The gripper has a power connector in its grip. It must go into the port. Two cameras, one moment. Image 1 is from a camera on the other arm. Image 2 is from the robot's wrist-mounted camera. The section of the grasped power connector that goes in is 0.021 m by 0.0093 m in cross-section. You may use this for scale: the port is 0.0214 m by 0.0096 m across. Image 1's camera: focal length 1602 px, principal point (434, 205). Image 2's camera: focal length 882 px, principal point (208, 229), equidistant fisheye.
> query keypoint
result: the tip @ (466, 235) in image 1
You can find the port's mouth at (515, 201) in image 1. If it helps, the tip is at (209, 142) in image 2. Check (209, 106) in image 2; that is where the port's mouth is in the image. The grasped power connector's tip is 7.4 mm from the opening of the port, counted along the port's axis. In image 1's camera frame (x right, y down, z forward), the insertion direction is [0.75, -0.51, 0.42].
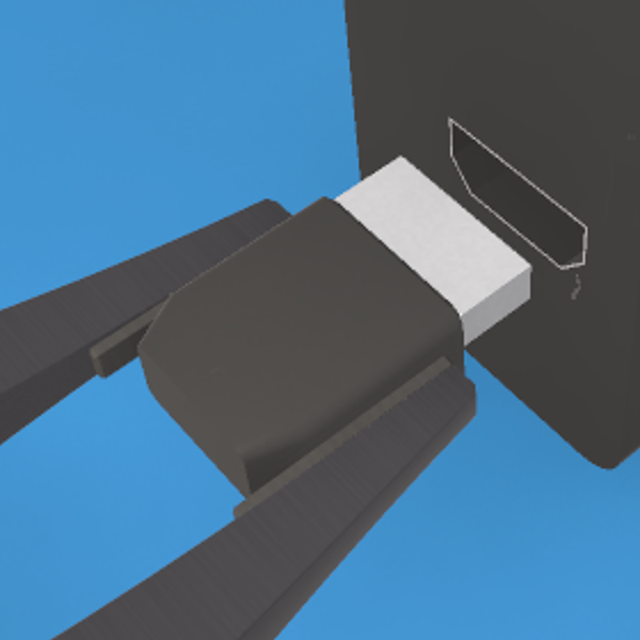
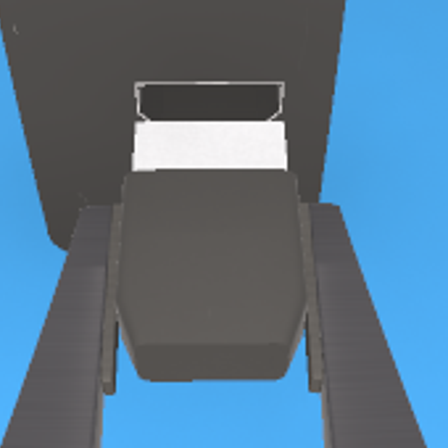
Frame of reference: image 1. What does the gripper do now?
It's lined up and straight, so push it straight in.
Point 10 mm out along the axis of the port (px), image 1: (448, 248)
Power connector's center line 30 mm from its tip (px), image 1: (246, 387)
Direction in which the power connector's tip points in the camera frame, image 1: [0.76, -0.51, 0.41]
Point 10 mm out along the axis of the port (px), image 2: (210, 155)
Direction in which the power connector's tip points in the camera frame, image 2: [-0.01, -0.79, 0.61]
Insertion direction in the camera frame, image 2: [-0.01, -0.79, 0.61]
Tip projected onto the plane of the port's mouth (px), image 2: (209, 106)
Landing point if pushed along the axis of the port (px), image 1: (515, 201)
